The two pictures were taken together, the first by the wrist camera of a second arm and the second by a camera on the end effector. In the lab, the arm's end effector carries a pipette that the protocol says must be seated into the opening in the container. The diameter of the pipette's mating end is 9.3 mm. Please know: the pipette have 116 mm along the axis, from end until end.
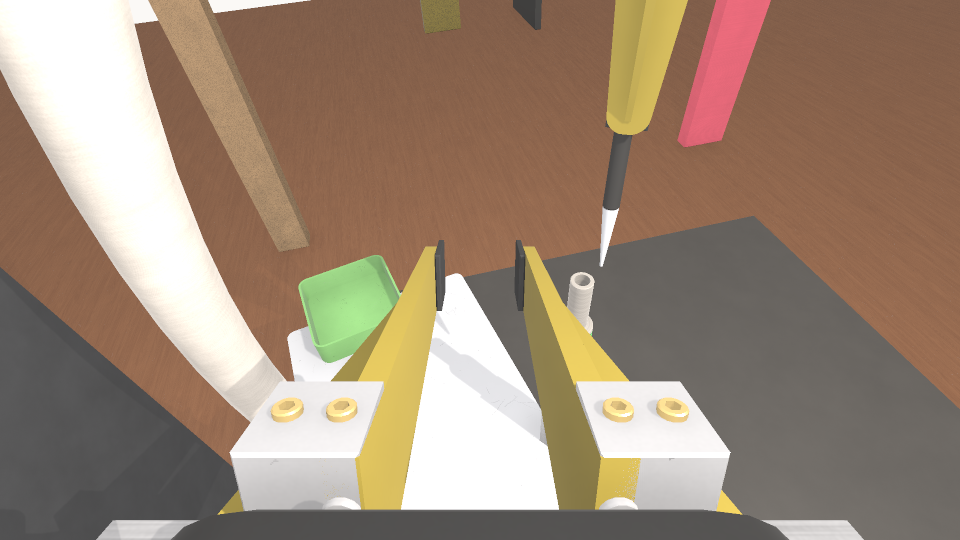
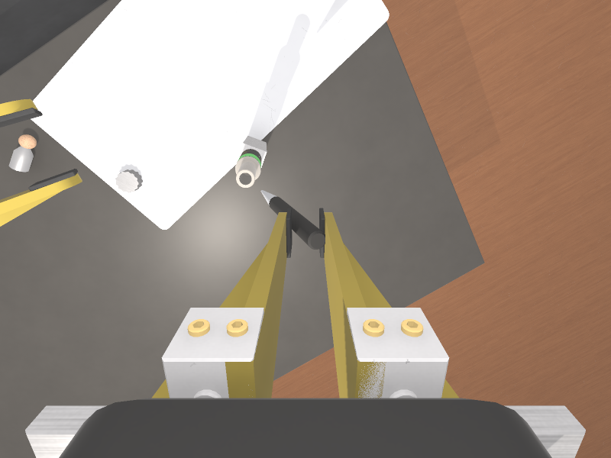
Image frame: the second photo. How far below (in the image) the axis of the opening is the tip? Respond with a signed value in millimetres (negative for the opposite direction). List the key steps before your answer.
Tip at [262, 191], opening at [245, 178]
Gap along the axis ≈ 2.6 mm
Pushed straight in, it lands at [262, 190]
Its miss has a component of 11.8 px down in the image
Scale that way ≈ 1.24 px/mm
Offset = 11.8 / 1.24 = 9.5 mm
Final answer: 9.5
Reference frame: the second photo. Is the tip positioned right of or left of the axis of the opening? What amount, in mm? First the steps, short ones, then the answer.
Tip at [262, 191], opening at [245, 178]
Gap along the axis ≈ 2.6 mm
Pushed straight in, it lands at [262, 190]
Its miss has a component of 16.0 px right
Scale that way ≈ 1.27 px/mm
Offset = 16.0 / 1.27 = 12.6 mm
Final answer: Right, 12.6 mm
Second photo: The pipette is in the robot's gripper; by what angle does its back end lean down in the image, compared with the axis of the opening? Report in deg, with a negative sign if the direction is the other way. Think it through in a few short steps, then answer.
Tip at [262, 191]
50 mm back along its center line: [279, 206]
If it were straight, that would be at [261, 208]
The difference has a component of 0.9 px up in the image
At about 1.47 px/mm, that's 0.9 / 1.47 = 0.6 mm
Its back end leans asin(0.6 / 50) = 1° that way, so its tip points down in the image
Final answer: -1
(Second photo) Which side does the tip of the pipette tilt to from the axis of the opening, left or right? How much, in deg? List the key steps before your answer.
Tip at [262, 191]
50 mm back along its center line: [279, 206]
If it were straight, that would be at [261, 208]
The difference has a component of 18.1 px right
At about 1.53 px/mm, that's 18.1 / 1.53 = 11.8 mm
Its back end leans asin(11.8 / 50) = 14° that way, so its tip points left
Final answer: Left, 14°
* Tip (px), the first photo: [601, 265]
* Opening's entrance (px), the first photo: [582, 280]
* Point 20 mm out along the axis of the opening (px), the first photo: [585, 257]
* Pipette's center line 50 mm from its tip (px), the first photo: [613, 191]
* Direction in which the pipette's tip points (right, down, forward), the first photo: [0.00, 0.84, 0.54]
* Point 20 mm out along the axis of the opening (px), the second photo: [243, 184]
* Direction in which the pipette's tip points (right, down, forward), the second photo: [-0.35, -0.31, 0.88]
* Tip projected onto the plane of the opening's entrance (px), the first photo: [600, 268]
